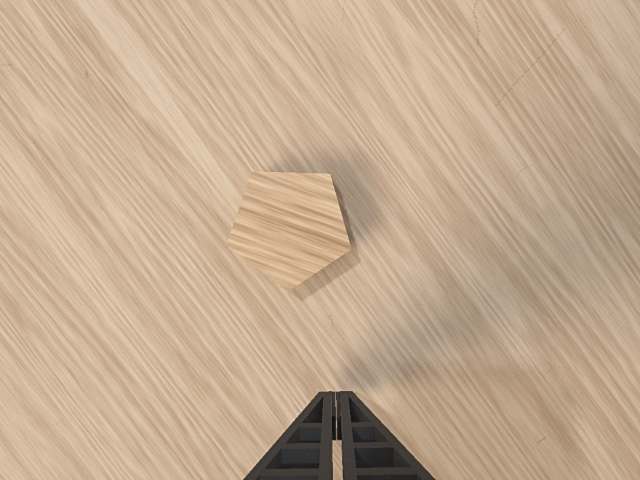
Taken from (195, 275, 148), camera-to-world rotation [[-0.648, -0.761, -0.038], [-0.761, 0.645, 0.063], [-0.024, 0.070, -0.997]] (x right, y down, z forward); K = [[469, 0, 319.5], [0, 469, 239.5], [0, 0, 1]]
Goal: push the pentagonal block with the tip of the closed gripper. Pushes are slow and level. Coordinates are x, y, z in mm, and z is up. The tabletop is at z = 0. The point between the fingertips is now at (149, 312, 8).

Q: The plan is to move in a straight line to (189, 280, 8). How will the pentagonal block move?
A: It slides, and turns counterclockwise by about 25° (seen from above).

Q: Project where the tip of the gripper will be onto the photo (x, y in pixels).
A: (331, 234)

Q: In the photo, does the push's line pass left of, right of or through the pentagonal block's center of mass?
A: Right of it

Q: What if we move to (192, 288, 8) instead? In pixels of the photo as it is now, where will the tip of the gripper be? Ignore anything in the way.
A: (302, 245)

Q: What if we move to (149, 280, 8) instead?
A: (417, 335)
